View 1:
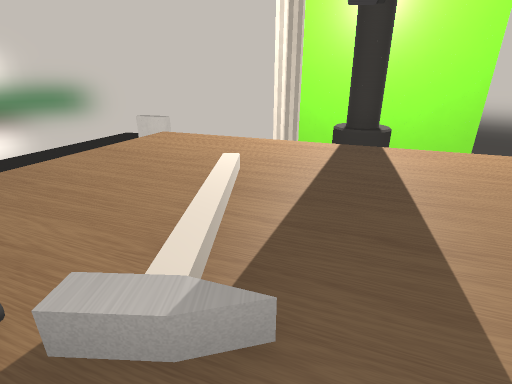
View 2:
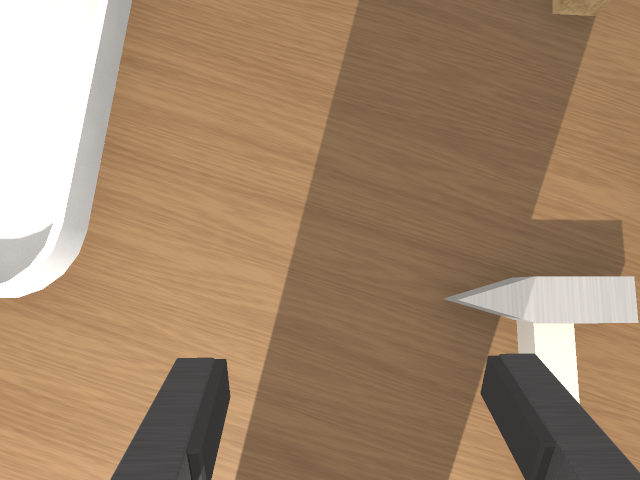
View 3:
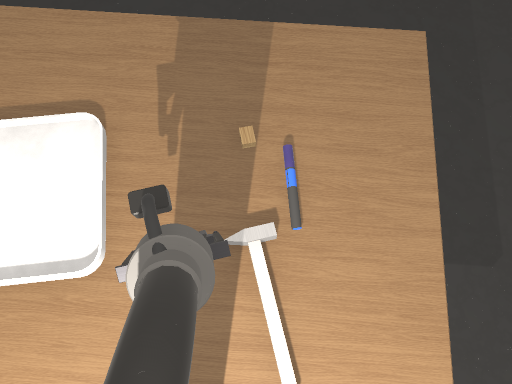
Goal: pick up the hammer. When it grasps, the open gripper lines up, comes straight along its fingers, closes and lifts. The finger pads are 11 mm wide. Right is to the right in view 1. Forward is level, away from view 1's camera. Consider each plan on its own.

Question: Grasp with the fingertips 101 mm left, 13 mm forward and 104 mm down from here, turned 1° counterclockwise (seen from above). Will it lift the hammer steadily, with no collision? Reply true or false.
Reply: true

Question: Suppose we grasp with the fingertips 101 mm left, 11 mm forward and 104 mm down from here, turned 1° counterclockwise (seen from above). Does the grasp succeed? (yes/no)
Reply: yes

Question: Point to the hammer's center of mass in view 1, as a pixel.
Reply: [163, 283]

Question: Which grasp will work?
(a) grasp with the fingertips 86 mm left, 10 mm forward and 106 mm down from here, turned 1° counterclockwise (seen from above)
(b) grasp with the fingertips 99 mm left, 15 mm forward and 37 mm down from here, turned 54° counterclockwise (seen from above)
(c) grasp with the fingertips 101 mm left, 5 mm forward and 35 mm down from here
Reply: (a)

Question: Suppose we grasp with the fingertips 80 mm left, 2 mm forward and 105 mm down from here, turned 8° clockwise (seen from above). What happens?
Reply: A finger hits the hammer on the way in.

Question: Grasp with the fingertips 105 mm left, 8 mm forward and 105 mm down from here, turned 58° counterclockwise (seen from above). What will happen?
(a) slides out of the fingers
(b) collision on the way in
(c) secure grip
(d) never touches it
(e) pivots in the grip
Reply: b
